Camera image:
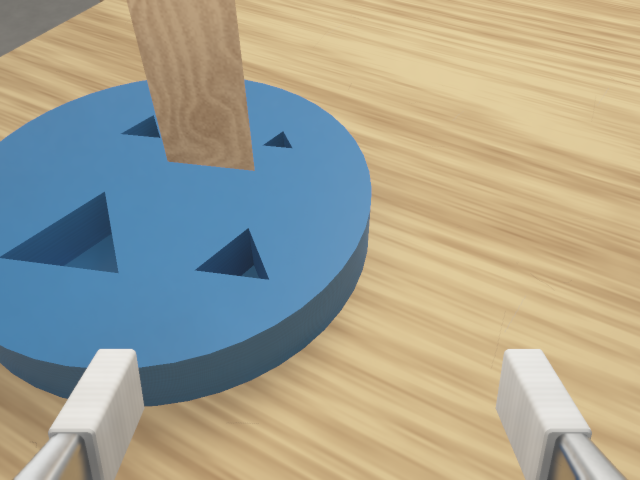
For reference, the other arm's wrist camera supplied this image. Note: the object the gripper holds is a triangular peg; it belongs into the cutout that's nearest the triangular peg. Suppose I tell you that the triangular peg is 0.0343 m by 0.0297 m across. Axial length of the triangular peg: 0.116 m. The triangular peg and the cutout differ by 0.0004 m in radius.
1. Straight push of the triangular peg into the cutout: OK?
Yes. It's lined up and straight, so slide it straight in.
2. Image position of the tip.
(218, 150)
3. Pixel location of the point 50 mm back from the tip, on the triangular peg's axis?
(197, 28)
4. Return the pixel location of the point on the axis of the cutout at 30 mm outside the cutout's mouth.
(229, 212)
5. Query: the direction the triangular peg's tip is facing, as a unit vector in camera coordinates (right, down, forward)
[0.01, 0.68, 0.73]
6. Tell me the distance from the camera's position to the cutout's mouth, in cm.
27.4 cm
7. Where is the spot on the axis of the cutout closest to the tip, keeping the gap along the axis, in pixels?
(218, 150)
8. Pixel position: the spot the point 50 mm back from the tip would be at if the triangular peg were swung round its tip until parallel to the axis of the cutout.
(196, 28)
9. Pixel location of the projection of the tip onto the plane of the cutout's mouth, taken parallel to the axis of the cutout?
(237, 258)
